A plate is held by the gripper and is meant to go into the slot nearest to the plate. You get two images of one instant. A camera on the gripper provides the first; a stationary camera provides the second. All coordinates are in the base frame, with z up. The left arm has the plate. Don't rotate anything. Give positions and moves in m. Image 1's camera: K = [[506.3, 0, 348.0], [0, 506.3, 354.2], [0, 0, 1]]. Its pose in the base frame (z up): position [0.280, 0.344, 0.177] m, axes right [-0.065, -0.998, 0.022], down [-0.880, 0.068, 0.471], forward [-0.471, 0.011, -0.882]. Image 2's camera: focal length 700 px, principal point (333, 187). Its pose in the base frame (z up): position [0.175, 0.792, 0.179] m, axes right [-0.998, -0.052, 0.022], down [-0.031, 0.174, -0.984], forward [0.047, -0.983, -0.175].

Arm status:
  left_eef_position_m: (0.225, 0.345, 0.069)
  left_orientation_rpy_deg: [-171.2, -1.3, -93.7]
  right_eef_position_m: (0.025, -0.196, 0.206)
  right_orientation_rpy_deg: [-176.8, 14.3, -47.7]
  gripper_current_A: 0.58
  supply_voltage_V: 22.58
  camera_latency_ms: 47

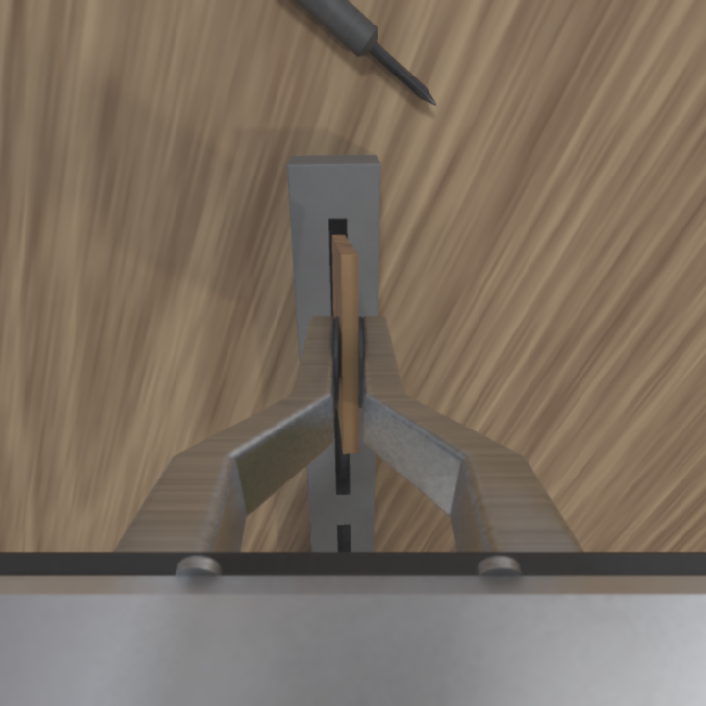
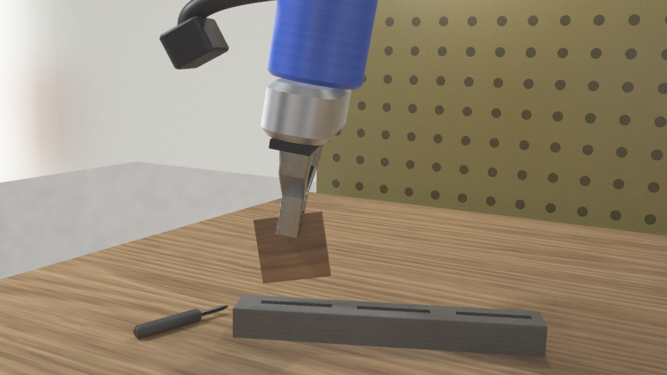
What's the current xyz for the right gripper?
(0.025, -0.196, 0.206)
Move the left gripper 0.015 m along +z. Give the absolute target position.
(0.225, 0.345, 0.084)
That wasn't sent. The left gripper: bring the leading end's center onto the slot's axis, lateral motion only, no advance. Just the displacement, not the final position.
(0.000, 0.000, 0.000)
